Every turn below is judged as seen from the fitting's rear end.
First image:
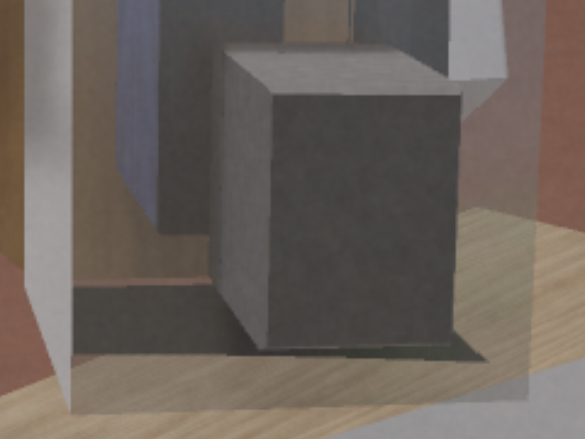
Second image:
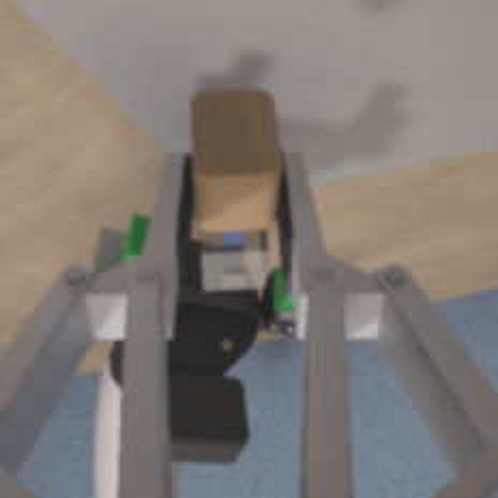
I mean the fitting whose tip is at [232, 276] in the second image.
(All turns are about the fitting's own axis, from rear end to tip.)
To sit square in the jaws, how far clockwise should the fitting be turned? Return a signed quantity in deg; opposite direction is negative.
3.7
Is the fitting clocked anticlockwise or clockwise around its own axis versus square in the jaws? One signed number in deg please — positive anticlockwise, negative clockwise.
3.7
